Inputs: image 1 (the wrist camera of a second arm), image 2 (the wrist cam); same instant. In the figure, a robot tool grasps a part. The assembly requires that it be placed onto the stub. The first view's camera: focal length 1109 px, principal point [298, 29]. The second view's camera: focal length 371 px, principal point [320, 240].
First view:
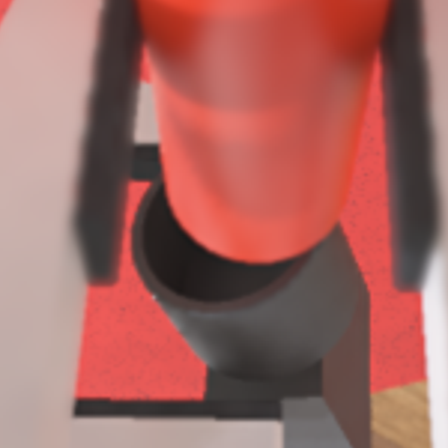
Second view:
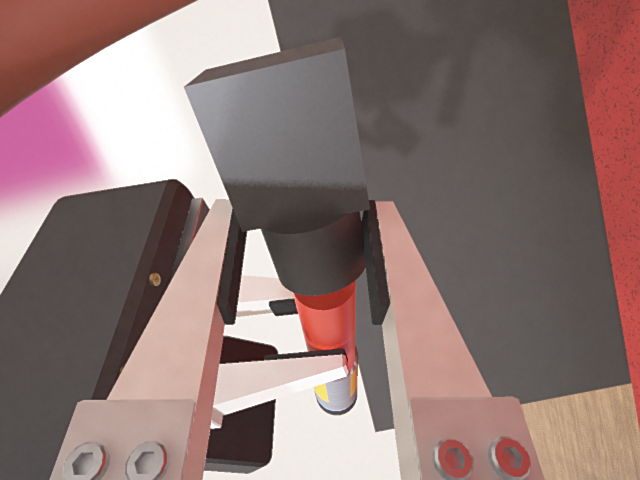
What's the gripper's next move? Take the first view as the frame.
Swing the part's rear end 16° left and 9° away from the camera, pivoting on its leading end. Move the part 3 mm right and 1 mm towards the camera. Then guide it straight on.
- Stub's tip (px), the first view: [259, 173]
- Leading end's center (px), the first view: [226, 219]
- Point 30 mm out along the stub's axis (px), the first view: [256, 272]
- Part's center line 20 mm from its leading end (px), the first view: [272, 298]
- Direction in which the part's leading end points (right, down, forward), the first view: [-0.24, -0.62, -0.75]
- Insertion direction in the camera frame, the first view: [0.04, -0.52, -0.85]
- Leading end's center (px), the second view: [322, 263]
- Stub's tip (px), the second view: [323, 281]
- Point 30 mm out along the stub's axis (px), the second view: [315, 210]
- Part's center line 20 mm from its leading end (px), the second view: [303, 196]
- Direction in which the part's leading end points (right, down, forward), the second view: [0.21, 0.80, 0.57]
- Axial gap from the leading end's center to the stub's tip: 14 mm
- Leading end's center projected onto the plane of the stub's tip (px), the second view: [325, 291]
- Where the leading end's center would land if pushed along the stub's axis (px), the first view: [224, 168]

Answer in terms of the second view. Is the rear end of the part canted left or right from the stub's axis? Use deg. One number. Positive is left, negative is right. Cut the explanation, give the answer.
7

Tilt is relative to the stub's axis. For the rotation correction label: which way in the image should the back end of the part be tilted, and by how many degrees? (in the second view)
Right, 7°
